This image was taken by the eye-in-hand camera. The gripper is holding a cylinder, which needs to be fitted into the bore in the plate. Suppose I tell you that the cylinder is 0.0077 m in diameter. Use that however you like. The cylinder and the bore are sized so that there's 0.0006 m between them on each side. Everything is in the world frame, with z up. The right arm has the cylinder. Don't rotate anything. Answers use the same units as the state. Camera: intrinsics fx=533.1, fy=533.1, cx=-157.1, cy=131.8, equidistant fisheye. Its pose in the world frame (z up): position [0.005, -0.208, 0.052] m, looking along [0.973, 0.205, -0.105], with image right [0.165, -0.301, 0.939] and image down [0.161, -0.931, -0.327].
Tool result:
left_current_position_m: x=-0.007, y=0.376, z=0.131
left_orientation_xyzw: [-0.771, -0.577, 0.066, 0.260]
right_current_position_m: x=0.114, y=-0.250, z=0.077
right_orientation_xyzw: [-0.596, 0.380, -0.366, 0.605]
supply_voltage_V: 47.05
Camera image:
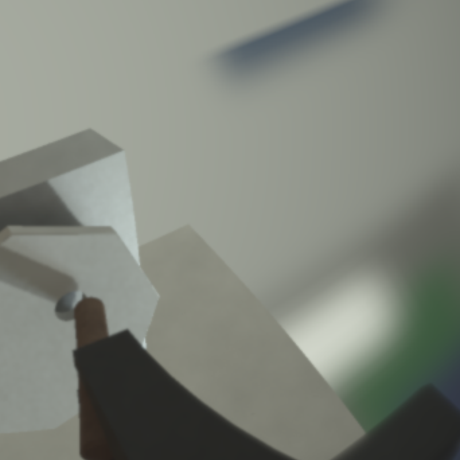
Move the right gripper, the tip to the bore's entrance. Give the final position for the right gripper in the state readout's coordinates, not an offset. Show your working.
Now at x=0.114, y=-0.250, z=0.077
Move by x=0.002, y=0.001, z=-0.004
x: 0.114 + 0.002 = 0.116
y: -0.250 + 0.001 = -0.249
z: 0.077 - 0.004 = 0.073
Answer: x=0.116, y=-0.249, z=0.073
